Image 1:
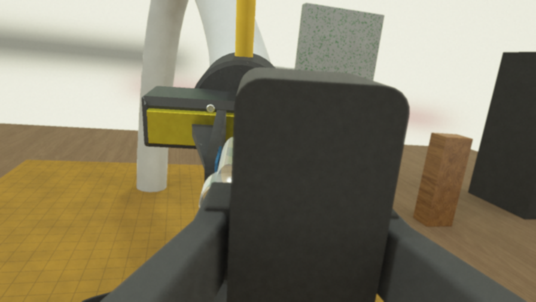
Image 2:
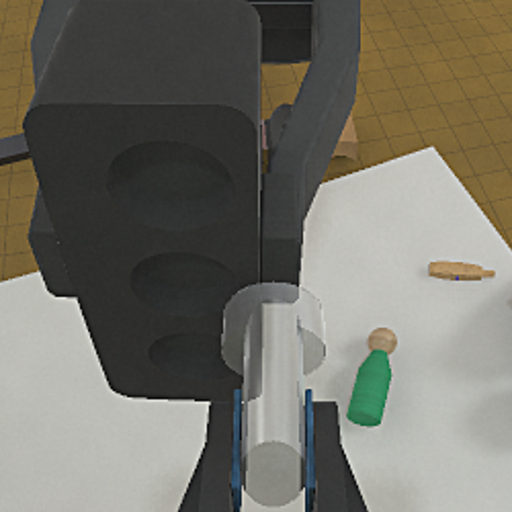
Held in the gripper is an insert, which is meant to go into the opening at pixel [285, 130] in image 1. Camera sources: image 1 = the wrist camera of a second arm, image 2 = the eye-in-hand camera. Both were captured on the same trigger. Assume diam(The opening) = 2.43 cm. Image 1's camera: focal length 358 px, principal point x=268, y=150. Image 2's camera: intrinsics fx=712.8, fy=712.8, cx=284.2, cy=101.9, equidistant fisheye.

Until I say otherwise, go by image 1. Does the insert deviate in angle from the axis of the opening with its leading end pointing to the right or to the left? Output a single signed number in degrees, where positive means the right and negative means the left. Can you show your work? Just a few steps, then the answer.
Leading end at x=226, y=207
20 mm back along its center line: x=230, y=183
If it were straight, that would be at x=229, y=186
The difference has a component of 0.4 px to the right
At about 2.31 px/mm, that's 0.4 / 2.31 = 0.2 mm
Its back end leans asin(0.2 / 20) = 1° that way, so its leading end points to the left
Answer: -1

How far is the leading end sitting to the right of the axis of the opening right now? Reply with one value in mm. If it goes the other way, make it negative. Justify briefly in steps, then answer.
Leading end at x=226, y=207, opening at x=285, y=130
Gap along the axis ≈ 5.5 mm
Pushed straight in, it lands at x=225, y=213
Its miss has a component of 61.8 px to the left
Scale that way ≈ 2.82 px/mm
Offset = 61.8 / 2.82 = 21.9 mm
Answer: -21.9

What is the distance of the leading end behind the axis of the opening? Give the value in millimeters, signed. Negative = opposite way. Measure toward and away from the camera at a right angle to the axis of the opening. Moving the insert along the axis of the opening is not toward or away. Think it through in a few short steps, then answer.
Image 1: leading end at x=226, y=207, opening at x=285, y=130
Image 2: leading end at x=273, y=312, opening at x=169, y=188
Let g be the gap along the axis, d the offset away from image 1's camera, and s the offset to the right in image 1
s ≈ -21.9 mm
In image 1 it looks -19.3 mm out along the axis: 0.25 g - 0.91 d - 0.34 s = -19.3
In image 2 it looks 23.3 mm out along the axis: 0.73 g + 0.68 d + 0.09 s = 23.3
Solving: g = 5.8 mm, d = 31.0 mm
Answer: 31.0

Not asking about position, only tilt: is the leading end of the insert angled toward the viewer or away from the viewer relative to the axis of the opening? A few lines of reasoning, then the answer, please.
Leading end at x=226, y=207
20 mm back along its center line: x=230, y=183
If it were straight, that would be at x=229, y=186
The difference has a component of 3.4 px toward the viewer
At about 2.14 px/mm, that's 3.4 / 2.14 = 1.6 mm
Its back end leans asin(1.6 / 20) = 5° that way, so its leading end points away from the viewer
Answer: away
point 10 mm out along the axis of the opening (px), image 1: x=283, y=123
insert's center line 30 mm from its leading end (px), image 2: x=273, y=434
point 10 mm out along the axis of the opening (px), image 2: x=164, y=228
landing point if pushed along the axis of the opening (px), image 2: x=273, y=291
